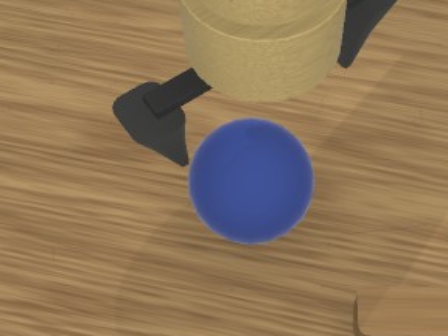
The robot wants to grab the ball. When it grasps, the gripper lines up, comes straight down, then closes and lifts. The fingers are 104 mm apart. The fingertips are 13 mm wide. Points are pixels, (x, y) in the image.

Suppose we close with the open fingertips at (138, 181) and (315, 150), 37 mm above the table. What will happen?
It's held firmly, and lifts cleanly.
